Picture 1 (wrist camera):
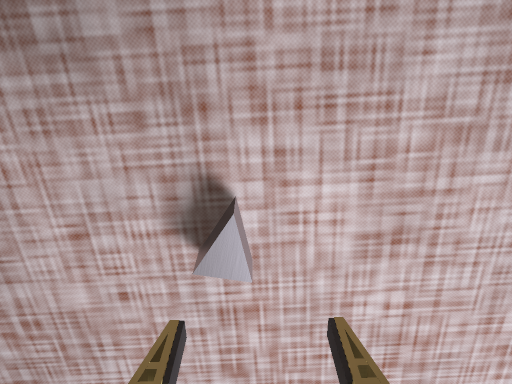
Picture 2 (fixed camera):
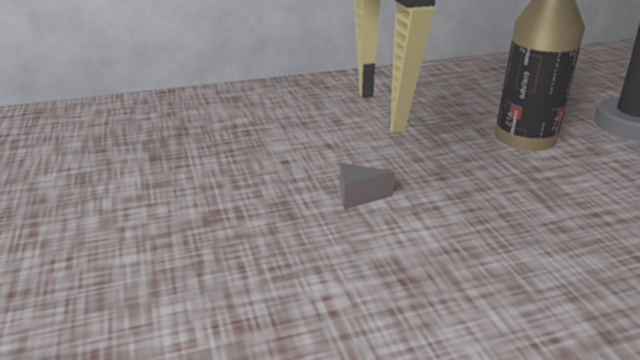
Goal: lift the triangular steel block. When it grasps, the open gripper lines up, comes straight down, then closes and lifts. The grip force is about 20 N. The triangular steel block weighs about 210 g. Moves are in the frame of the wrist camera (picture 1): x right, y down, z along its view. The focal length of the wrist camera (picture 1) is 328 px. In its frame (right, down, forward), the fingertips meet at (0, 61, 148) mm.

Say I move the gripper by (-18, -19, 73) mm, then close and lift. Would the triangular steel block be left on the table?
No

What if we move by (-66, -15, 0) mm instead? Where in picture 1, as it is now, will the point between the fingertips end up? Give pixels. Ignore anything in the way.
(110, 294)

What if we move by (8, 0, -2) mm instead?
(275, 329)

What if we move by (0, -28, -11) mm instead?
(256, 270)

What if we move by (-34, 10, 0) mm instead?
(180, 349)

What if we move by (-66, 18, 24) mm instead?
(131, 343)

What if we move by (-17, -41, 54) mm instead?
(228, 225)

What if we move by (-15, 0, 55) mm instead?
(232, 290)

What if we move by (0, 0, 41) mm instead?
(256, 298)
